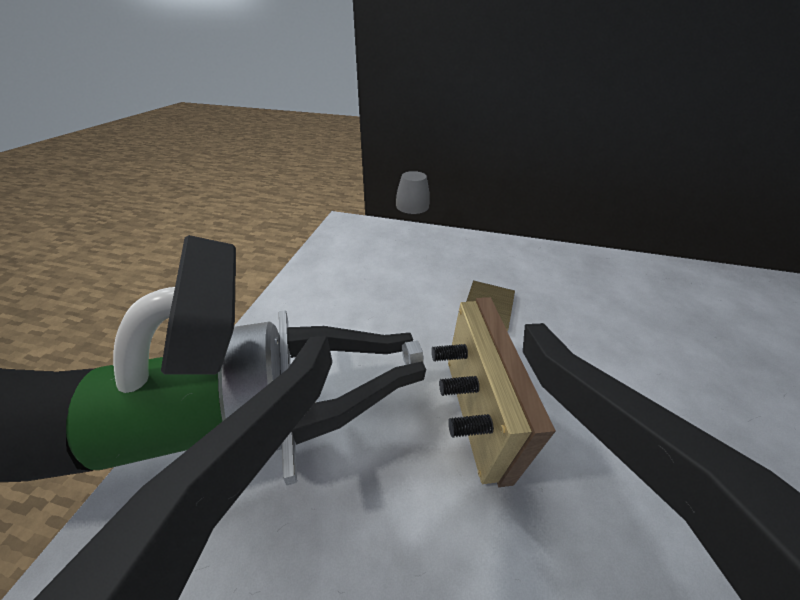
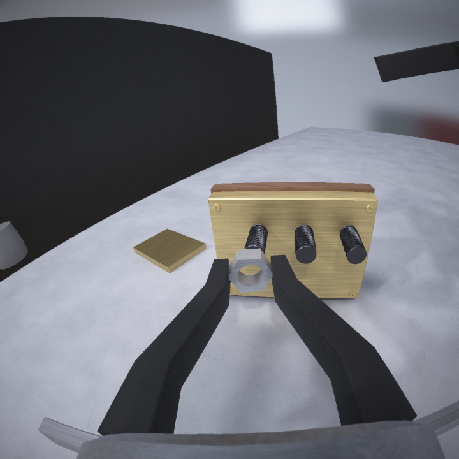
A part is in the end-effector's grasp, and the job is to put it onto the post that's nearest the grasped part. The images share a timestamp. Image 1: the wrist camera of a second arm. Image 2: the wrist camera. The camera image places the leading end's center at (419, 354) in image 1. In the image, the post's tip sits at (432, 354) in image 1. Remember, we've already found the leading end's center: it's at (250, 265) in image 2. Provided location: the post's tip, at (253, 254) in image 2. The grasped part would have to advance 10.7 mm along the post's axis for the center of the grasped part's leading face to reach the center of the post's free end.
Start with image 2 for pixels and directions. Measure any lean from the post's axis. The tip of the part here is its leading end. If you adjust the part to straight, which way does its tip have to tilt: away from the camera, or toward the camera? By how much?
Toward the camera, 6 degrees
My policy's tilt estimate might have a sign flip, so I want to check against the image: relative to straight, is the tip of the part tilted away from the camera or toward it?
The tip is tilted away from the camera.
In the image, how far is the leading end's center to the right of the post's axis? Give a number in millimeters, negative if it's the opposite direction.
-0.6
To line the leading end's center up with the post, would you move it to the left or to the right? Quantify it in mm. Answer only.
right, 0.6 mm
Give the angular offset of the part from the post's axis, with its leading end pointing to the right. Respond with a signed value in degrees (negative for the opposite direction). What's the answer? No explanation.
-9
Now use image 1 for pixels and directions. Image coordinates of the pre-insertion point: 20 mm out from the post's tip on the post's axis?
(406, 356)
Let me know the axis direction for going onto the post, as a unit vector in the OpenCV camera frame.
[0.99, -0.06, 0.10]
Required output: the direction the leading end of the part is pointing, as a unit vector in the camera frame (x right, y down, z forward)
[0.95, -0.13, 0.27]
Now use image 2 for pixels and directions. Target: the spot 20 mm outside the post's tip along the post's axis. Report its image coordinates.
(248, 277)
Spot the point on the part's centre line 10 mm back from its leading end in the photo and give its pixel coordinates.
(250, 276)
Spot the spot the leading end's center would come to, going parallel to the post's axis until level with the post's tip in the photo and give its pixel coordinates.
(252, 253)
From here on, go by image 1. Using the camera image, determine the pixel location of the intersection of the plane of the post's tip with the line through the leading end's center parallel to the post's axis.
(432, 353)
